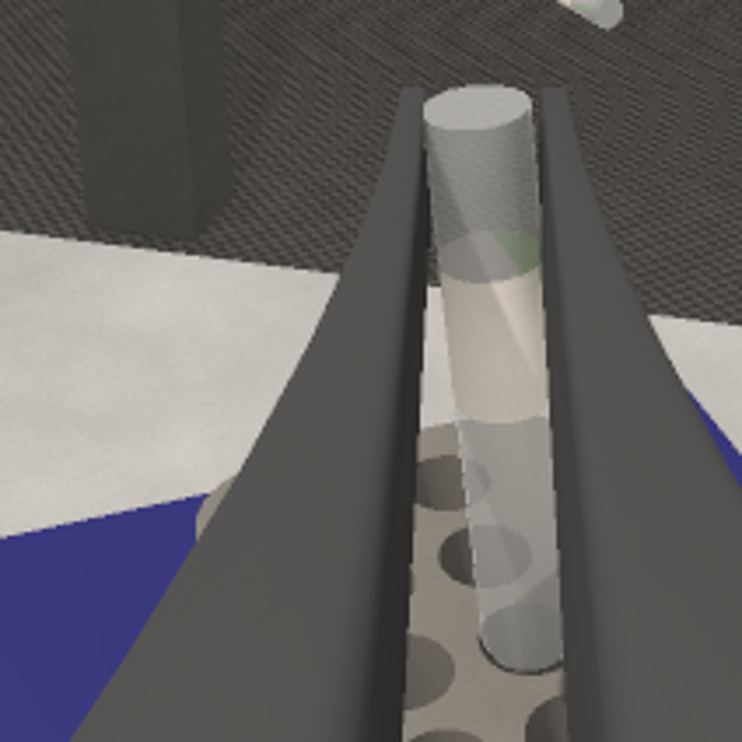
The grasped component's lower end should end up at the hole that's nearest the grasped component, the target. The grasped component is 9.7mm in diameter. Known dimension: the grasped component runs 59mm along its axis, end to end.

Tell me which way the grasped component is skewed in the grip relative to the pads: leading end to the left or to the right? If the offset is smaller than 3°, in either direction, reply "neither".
Right
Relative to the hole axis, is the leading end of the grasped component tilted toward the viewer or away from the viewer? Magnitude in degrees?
1° toward
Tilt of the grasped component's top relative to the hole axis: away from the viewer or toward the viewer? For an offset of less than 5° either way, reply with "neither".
neither
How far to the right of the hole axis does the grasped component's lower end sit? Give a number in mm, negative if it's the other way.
0.1
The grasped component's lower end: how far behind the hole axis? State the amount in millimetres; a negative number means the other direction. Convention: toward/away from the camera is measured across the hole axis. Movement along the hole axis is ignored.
-0.7
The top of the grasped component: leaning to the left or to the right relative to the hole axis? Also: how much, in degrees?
5° left
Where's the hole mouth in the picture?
[528, 638]
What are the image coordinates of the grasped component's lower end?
[529, 639]
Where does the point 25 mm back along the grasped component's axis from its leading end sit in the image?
[509, 434]
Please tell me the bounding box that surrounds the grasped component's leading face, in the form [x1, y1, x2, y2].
[487, 609, 572, 670]
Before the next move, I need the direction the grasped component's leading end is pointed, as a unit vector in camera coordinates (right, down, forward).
[0.09, 0.92, 0.38]
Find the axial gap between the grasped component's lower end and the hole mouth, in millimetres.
0.5
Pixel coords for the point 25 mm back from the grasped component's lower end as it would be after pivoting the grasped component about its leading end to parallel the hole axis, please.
[532, 435]
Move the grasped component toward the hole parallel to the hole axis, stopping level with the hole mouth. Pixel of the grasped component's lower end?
[529, 643]
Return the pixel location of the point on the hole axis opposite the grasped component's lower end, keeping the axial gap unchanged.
[528, 634]
